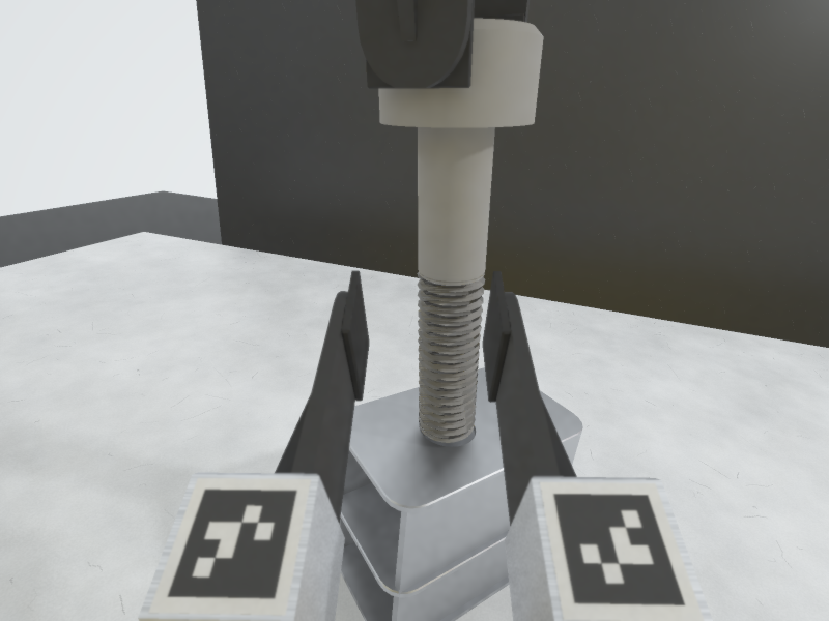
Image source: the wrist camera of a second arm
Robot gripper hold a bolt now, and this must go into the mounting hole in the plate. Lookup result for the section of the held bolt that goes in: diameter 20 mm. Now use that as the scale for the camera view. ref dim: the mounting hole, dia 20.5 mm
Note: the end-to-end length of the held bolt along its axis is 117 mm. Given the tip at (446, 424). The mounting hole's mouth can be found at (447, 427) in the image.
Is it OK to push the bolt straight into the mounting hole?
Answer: Not yet. Tilt the bolt's top 4 degrees to the right and 3 degrees further from the camera, pivoting on its tip. Shift the bolt 0.5 mm to the right and 2.5 mm further from the camera. Then push it straight in.
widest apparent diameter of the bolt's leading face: 52 px
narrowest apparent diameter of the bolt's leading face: 35 px
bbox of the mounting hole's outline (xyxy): [419, 410, 475, 446]
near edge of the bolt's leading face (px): (444, 442)
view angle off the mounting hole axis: 52 degrees
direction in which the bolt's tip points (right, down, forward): [0.00, 0.89, 0.46]
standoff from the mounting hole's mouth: 3.1 mm
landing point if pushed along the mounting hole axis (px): (445, 431)
